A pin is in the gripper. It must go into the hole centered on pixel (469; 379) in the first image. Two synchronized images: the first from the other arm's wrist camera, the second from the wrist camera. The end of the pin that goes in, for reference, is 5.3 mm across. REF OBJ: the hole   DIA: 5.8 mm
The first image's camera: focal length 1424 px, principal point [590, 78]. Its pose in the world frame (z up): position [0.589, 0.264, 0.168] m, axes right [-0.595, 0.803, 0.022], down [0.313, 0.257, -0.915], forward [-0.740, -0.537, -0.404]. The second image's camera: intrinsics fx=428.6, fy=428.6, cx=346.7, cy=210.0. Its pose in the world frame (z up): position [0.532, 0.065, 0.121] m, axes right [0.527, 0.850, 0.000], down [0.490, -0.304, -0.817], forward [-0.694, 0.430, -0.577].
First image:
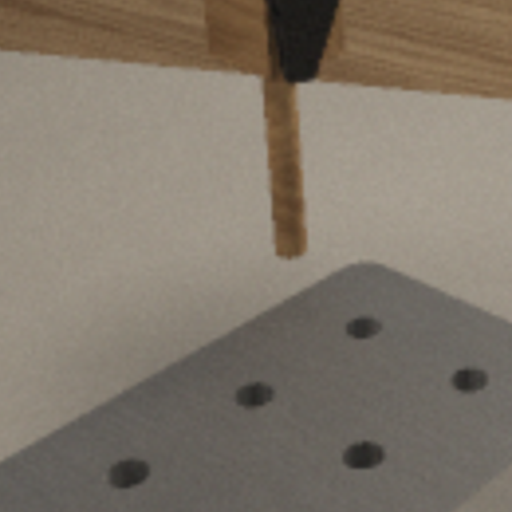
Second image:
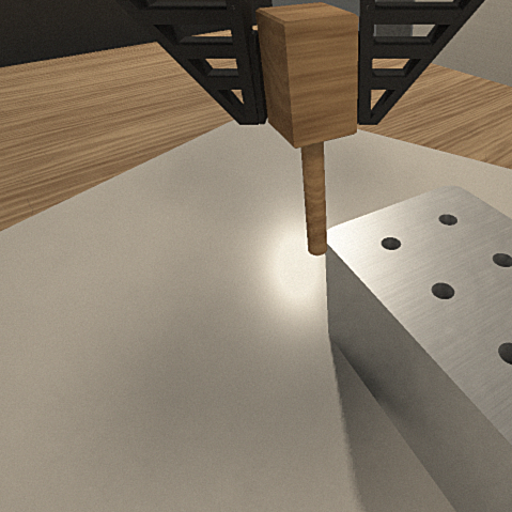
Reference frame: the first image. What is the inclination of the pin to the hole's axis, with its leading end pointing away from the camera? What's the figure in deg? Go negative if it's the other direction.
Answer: 0
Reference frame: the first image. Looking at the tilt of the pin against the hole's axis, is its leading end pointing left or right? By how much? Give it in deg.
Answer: 0°
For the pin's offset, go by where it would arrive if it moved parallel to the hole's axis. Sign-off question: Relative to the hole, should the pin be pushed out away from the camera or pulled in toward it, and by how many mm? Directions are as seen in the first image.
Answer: In toward the camera, 34.3 mm
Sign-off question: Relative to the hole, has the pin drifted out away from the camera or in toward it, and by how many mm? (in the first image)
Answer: Out away from the camera, 34.3 mm
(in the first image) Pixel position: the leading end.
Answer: [291, 250]
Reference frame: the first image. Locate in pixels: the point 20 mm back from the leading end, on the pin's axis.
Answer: [283, 142]
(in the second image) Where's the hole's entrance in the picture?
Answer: [448, 219]
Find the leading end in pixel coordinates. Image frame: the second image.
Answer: [317, 249]
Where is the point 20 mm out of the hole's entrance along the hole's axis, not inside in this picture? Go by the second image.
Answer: [457, 162]
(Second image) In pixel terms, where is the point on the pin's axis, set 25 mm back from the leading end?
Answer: [313, 168]
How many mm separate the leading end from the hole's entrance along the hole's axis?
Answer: 3.8 mm
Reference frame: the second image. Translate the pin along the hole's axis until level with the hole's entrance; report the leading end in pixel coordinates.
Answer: [318, 259]
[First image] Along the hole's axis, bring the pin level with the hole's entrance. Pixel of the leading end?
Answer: [292, 270]
